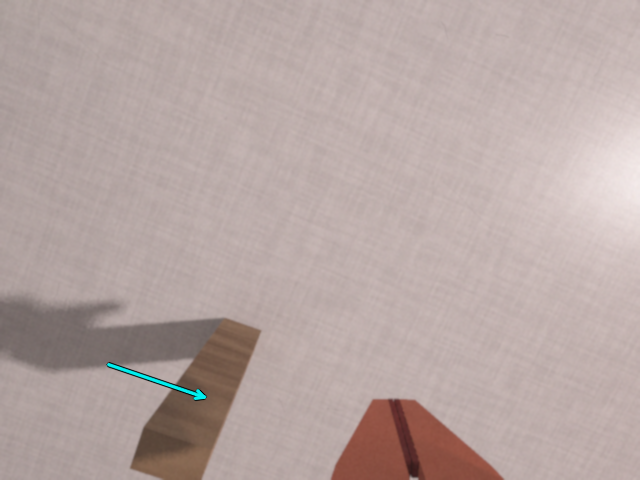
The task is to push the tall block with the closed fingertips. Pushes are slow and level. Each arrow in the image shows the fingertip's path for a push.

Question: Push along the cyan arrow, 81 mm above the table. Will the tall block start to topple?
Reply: Yes
